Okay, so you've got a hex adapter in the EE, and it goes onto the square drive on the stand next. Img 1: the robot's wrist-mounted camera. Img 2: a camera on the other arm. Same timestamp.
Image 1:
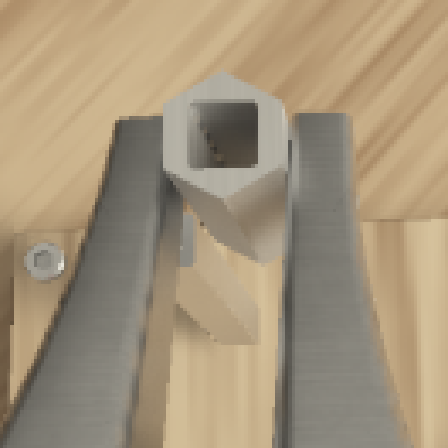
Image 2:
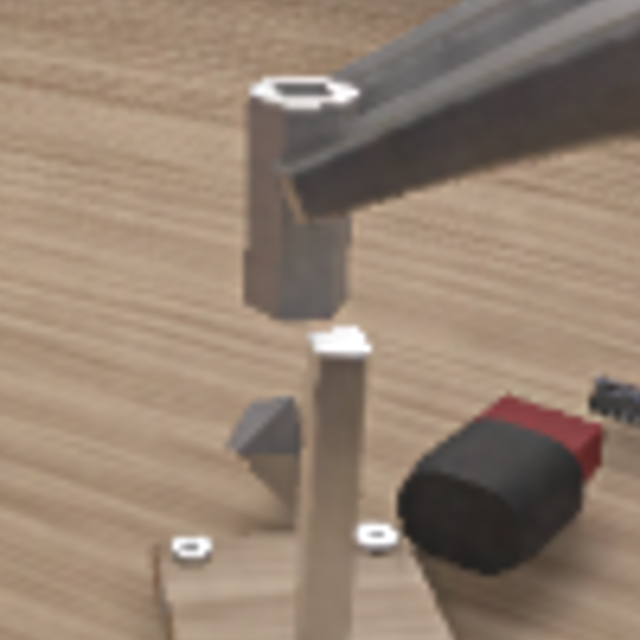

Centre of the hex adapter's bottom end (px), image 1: (263, 213)
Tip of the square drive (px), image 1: (167, 241)
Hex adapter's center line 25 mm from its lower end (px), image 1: (227, 143)
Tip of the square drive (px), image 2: (338, 341)
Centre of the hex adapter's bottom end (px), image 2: (295, 304)
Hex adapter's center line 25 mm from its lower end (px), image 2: (302, 111)
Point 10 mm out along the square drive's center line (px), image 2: (341, 263)
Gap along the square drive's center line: 0.2 mm
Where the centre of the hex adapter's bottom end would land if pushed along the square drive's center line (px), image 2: (295, 306)
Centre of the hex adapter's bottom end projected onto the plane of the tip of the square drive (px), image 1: (263, 213)

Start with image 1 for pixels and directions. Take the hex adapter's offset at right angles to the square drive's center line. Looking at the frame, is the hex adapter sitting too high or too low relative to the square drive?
Too high

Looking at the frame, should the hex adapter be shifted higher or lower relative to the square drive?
Lower

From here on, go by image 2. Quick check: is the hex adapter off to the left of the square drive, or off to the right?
It's off to the left.

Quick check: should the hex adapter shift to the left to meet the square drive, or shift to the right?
It should shift to the right.

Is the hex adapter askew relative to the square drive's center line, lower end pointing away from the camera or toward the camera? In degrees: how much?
0°
